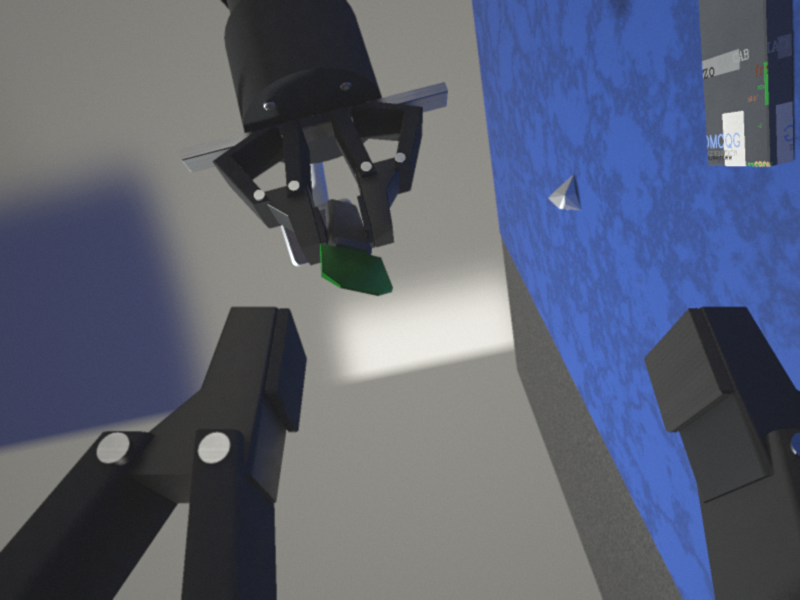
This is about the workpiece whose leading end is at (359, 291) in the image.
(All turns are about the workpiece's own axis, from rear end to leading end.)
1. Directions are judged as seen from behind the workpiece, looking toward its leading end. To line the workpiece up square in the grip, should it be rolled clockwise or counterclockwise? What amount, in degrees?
clockwise, 30 degrees

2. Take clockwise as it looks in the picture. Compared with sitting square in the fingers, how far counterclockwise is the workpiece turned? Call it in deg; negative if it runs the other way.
-30

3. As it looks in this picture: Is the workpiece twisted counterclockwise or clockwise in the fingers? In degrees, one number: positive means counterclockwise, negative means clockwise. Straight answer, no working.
-30
